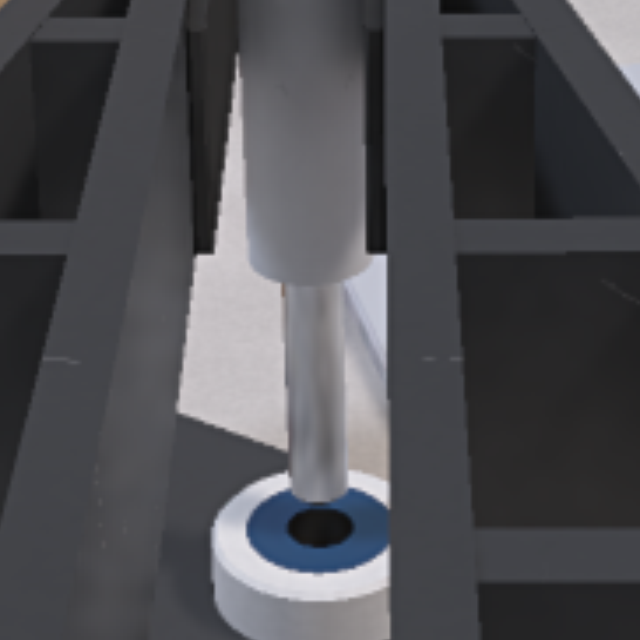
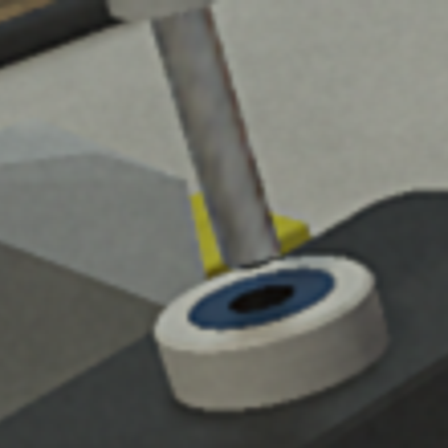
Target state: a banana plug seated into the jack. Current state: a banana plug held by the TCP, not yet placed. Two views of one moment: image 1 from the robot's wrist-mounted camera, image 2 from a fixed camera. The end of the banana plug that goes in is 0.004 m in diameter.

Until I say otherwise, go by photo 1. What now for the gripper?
It's lined up and straight, so guide it straight in.
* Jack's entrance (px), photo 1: (320, 527)
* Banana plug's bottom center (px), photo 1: (319, 493)
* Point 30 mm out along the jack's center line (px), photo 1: (309, 125)
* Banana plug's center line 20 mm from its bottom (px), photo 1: (309, 227)
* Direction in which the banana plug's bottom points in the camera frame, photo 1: [0.03, 0.95, 0.31]
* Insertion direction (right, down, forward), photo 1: [0.03, 0.95, 0.32]
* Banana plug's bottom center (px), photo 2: (253, 262)
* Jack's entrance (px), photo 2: (262, 299)
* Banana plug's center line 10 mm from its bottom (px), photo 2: (210, 117)
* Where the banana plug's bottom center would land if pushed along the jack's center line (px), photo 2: (265, 298)
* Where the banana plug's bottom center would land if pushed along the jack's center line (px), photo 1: (320, 526)
